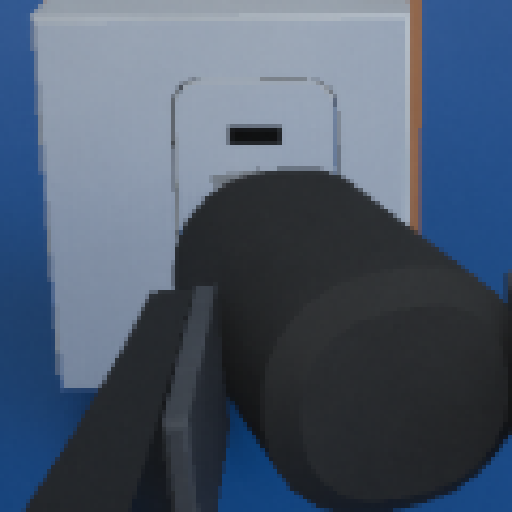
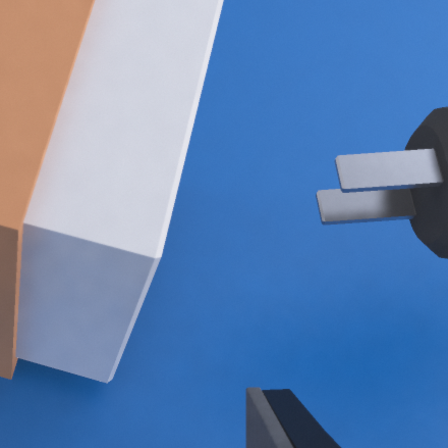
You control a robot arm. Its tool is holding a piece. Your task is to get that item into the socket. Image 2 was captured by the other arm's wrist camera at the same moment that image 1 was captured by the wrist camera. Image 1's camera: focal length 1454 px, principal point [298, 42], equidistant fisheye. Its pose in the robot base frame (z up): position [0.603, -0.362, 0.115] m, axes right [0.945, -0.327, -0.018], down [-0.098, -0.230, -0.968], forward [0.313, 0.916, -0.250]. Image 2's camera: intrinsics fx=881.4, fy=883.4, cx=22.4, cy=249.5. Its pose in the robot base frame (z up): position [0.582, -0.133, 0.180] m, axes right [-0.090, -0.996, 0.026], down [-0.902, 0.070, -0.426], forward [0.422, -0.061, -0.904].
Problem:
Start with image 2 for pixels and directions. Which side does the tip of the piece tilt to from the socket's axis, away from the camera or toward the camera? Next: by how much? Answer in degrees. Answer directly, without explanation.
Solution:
7° toward
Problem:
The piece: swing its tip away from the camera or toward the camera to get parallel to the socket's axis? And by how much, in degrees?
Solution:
7° away
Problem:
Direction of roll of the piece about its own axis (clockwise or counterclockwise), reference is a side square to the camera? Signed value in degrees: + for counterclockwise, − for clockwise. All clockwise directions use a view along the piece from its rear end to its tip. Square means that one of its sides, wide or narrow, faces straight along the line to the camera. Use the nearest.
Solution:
-26
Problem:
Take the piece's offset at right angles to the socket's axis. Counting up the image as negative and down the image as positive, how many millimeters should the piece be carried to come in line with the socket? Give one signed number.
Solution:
+1 mm
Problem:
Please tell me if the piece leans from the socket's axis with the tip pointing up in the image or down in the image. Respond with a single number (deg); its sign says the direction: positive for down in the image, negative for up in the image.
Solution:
18
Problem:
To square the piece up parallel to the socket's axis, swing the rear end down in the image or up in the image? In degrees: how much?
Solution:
18° down
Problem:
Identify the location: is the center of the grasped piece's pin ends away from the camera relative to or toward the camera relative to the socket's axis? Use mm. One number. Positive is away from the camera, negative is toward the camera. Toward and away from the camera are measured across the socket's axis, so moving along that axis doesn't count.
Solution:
-3
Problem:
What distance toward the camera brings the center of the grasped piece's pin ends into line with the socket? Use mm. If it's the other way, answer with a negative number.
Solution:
-3
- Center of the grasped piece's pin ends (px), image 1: [239, 225]
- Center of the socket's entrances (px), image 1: [255, 177]
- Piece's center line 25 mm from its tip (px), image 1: [295, 286]
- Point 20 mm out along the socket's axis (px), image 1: [245, 228]
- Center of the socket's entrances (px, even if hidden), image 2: [175, 161]
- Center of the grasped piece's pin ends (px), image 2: [328, 191]
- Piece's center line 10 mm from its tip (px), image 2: [386, 187]
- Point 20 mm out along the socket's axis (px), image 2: [285, 189]
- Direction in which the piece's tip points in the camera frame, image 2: [-1.00, 0.07, 0.03]
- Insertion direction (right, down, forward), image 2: [-0.96, -0.26, 0.10]
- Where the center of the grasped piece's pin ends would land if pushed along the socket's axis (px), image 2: [178, 153]
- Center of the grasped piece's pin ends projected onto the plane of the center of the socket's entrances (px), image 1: [253, 157]
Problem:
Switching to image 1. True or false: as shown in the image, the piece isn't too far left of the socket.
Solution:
False
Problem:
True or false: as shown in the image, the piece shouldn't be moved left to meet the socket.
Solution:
True
